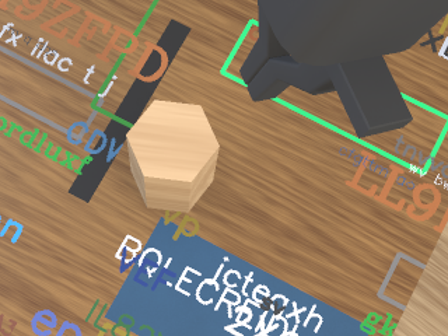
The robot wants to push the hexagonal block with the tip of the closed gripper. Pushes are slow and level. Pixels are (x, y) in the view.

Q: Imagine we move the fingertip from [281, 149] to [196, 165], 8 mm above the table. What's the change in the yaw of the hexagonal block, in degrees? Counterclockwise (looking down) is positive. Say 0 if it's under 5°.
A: 0
